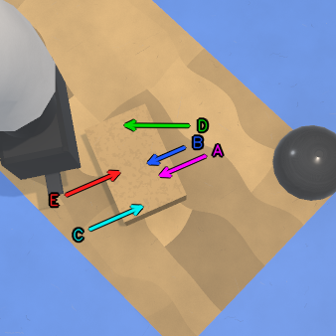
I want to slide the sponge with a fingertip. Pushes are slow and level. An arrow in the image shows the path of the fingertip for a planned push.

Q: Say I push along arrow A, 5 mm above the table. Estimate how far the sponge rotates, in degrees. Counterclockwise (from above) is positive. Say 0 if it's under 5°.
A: -15
